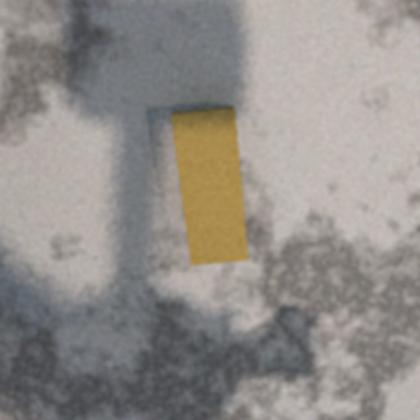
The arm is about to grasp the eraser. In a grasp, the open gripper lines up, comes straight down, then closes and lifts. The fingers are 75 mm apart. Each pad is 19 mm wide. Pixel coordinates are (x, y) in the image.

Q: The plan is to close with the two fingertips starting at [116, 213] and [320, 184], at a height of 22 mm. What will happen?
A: The fingers miss it, and close on air.
